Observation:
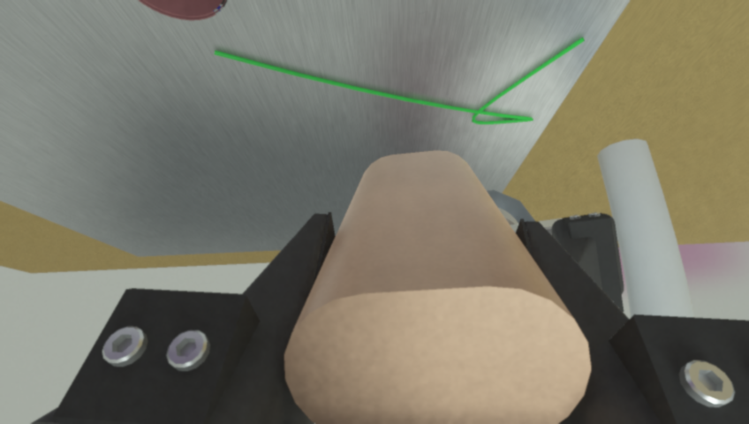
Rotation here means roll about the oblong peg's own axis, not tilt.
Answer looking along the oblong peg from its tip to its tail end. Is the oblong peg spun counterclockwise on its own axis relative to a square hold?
No

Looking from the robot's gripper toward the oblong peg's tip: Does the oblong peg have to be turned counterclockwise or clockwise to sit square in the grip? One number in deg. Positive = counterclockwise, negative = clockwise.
-7

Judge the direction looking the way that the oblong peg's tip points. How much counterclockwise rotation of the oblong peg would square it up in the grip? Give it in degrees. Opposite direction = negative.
-7
